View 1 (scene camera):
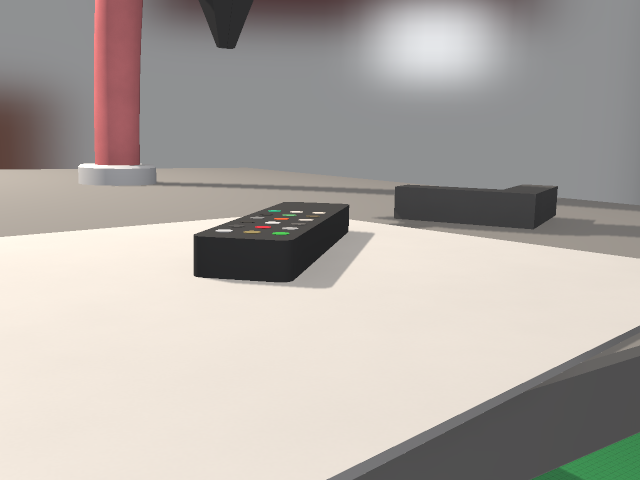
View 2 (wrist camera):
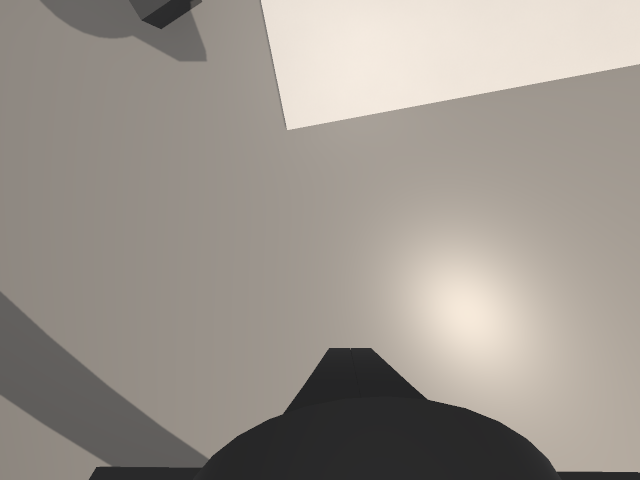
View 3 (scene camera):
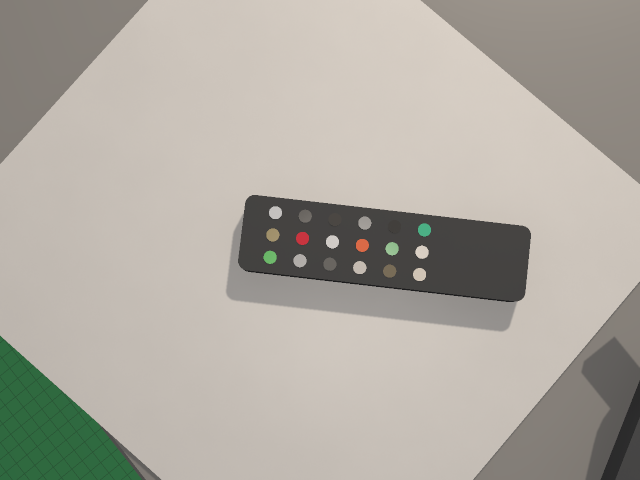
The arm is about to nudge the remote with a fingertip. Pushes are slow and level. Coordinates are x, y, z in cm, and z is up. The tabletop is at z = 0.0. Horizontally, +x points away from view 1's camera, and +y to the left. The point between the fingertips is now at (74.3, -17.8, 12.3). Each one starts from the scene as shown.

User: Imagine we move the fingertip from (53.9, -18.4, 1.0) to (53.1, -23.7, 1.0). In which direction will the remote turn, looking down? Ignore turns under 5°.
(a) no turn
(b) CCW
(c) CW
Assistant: b

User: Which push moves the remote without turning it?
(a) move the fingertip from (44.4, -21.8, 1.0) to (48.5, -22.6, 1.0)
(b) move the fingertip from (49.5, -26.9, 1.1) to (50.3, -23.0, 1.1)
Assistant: (a)

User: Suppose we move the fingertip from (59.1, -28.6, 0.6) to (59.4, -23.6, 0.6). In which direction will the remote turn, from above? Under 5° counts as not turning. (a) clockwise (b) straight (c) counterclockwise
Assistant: c

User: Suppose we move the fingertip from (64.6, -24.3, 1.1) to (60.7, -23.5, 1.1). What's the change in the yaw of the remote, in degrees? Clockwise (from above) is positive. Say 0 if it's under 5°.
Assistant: 0

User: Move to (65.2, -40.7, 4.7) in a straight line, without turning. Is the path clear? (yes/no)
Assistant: yes

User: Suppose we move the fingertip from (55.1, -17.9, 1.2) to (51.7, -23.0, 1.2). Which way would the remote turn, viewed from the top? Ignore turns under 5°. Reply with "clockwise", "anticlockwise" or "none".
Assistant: anticlockwise

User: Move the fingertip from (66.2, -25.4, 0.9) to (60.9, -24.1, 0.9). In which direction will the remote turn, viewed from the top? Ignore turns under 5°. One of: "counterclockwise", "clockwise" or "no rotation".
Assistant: no rotation

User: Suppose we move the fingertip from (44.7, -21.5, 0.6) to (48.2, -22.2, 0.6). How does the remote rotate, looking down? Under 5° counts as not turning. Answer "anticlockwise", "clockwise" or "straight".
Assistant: straight

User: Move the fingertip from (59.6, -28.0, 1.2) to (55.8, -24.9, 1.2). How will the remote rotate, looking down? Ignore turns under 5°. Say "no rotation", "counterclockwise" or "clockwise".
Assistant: counterclockwise

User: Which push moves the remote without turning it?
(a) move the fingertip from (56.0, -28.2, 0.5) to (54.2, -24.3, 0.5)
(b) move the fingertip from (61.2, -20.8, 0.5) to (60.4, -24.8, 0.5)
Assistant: (a)

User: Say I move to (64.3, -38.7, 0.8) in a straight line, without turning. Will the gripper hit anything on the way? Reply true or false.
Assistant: true

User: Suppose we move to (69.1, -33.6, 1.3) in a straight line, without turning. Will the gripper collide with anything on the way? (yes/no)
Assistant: yes

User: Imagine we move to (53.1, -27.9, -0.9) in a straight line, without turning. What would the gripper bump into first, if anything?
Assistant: The remote
